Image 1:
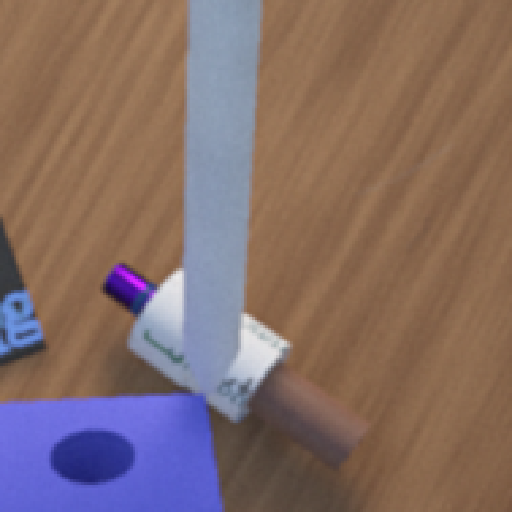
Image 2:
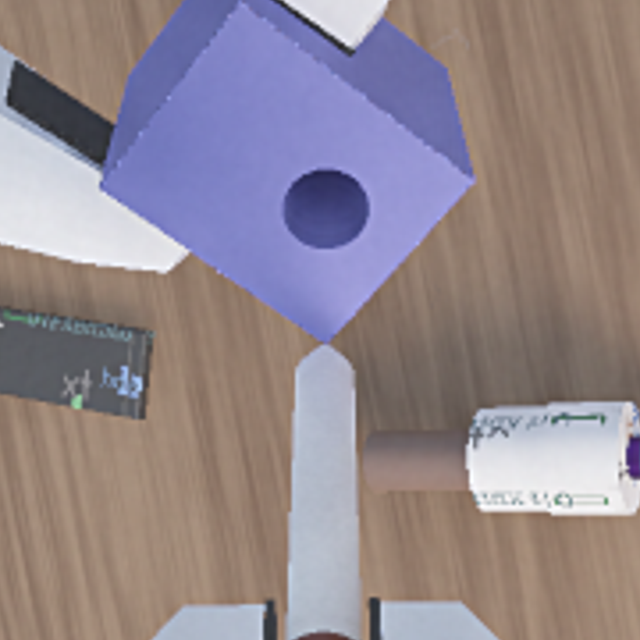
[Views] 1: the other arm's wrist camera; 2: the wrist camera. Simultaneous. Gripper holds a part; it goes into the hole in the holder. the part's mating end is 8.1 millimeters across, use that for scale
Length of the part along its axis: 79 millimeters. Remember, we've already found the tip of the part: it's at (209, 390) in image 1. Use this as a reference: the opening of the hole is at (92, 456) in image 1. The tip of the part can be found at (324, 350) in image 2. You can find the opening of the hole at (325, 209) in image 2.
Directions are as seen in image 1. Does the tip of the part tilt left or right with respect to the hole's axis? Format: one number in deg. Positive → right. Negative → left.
-0.9
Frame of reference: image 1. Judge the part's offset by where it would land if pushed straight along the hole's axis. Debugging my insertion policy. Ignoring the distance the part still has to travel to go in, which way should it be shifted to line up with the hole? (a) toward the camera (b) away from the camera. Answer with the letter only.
a
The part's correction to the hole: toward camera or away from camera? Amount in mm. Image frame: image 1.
Toward camera, 13.9 mm.
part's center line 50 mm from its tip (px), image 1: (223, 38)
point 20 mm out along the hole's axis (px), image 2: (328, 278)
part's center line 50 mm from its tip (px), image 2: (324, 571)
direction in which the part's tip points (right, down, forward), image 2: [0.02, -0.56, 0.83]
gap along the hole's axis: 0.02 cm
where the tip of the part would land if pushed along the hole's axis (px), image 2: (324, 349)
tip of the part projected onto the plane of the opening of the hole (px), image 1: (209, 391)
